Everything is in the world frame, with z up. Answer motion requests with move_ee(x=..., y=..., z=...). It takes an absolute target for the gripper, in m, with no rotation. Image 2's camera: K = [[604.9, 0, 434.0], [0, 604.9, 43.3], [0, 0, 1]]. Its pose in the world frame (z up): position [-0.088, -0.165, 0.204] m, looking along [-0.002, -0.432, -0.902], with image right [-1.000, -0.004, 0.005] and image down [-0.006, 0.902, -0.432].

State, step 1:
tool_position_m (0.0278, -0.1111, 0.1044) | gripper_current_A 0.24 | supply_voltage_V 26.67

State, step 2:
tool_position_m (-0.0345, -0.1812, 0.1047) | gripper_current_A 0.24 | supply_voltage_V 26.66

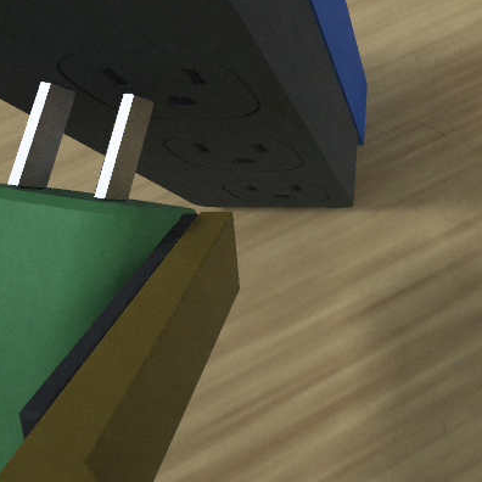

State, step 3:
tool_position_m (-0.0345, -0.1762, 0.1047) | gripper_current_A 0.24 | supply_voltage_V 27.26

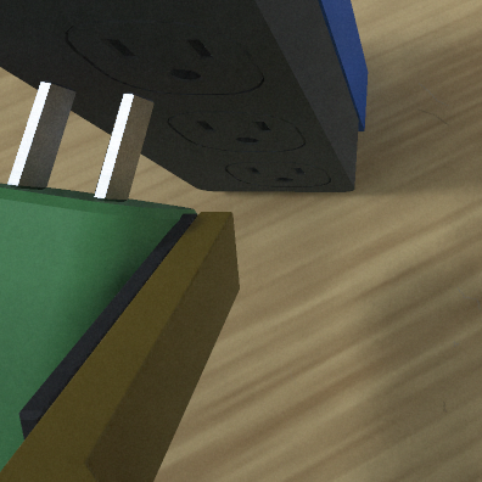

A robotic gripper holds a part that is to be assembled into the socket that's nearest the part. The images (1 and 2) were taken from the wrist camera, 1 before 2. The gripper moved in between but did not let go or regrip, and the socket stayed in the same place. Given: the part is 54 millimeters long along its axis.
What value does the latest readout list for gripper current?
0.24 A
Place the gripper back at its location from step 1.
move_ee(x=0.0278, y=-0.1111, z=0.1044)
